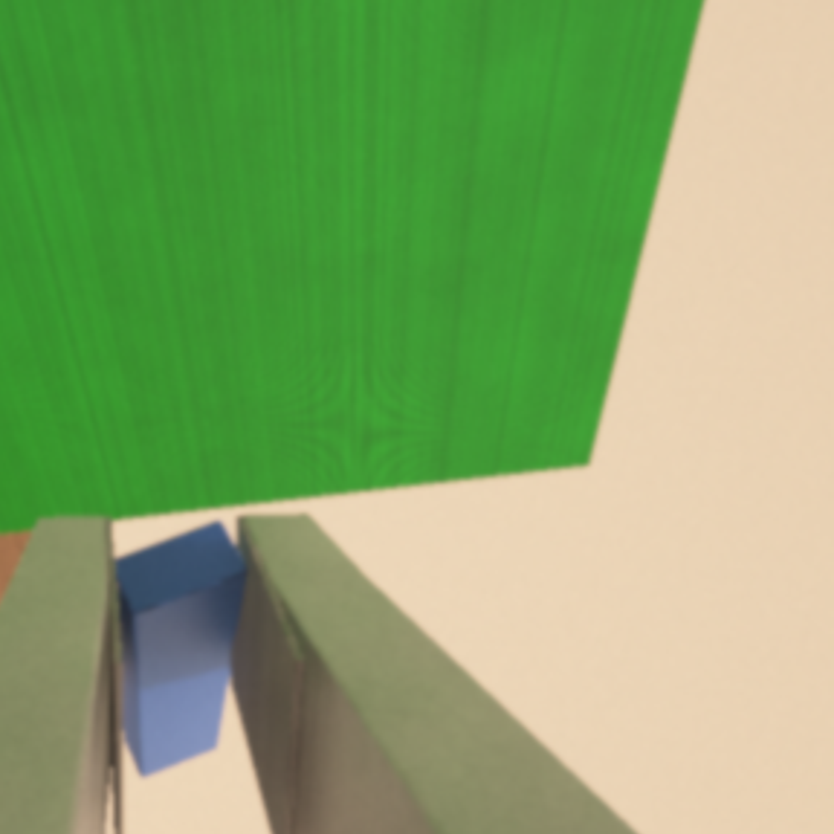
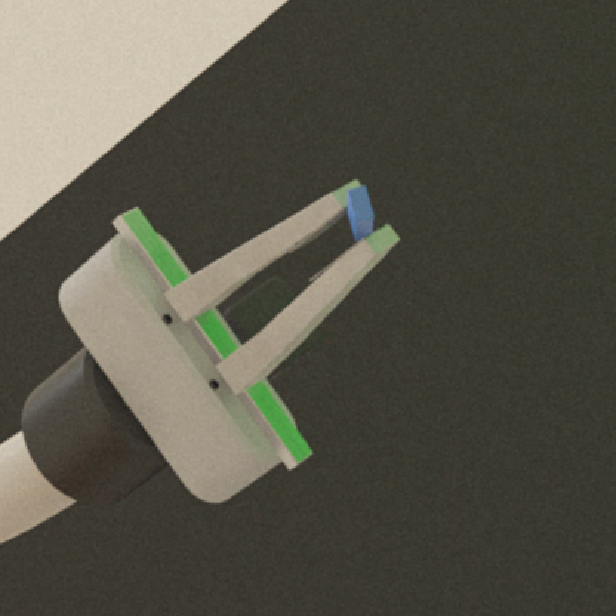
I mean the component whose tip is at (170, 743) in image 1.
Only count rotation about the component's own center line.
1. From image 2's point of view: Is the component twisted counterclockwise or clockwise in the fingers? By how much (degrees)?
21° clockwise
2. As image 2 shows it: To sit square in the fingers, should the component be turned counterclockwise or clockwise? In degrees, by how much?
21° counterclockwise
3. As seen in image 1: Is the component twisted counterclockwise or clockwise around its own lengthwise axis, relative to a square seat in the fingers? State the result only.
Counterclockwise
